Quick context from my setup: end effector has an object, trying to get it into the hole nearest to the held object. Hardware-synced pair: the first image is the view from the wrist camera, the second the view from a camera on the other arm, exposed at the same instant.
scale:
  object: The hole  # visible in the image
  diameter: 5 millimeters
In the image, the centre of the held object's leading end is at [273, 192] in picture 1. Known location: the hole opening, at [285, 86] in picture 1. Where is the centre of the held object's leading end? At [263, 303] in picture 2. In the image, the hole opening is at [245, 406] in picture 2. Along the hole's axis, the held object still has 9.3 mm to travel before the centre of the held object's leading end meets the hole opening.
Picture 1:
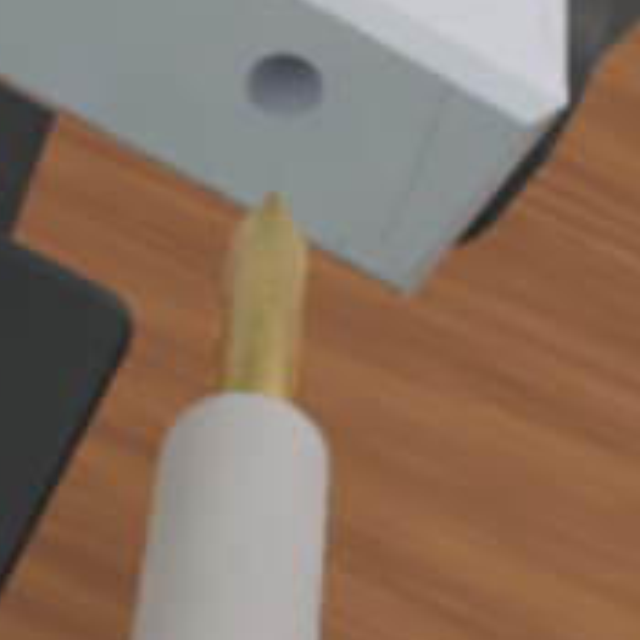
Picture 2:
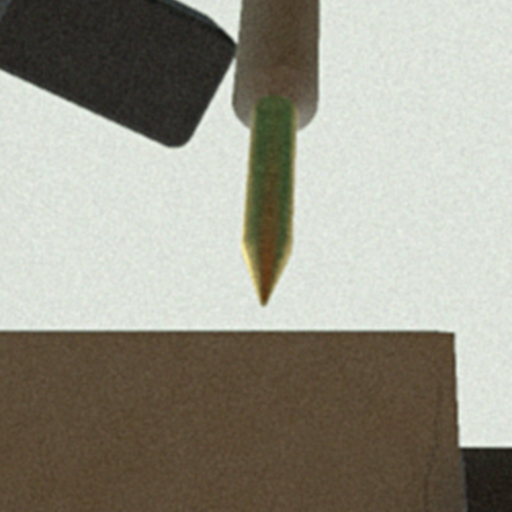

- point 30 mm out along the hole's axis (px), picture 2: [268, 147]
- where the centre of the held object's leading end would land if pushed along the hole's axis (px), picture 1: [285, 109]

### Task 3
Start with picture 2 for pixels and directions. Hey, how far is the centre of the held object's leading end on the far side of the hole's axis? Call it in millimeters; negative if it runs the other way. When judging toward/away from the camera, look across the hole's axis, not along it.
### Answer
-1.6

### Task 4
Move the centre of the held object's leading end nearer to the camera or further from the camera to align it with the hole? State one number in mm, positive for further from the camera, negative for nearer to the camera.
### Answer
1.6
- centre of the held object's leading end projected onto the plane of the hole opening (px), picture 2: [256, 394]

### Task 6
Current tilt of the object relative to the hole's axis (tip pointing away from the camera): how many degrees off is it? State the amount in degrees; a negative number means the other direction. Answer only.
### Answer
-6

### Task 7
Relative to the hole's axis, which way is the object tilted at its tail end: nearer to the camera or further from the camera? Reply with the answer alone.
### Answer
further
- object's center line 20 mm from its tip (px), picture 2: [272, 157]

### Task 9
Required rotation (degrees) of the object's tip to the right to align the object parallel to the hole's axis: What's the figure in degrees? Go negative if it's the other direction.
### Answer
-1
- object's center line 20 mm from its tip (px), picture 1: [254, 369]

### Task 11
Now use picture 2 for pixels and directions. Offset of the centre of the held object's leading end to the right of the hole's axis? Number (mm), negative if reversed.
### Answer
0.8

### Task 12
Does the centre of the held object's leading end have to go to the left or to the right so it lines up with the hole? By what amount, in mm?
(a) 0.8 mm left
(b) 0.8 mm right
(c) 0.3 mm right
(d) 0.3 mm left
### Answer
a
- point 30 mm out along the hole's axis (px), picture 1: [242, 381]

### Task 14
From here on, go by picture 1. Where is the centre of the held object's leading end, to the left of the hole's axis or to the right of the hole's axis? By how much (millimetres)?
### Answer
0.2 mm right

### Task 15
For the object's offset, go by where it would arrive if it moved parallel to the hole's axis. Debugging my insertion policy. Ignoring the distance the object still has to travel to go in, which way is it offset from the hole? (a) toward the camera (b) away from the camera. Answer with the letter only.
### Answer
b

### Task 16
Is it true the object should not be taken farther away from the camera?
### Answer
Yes
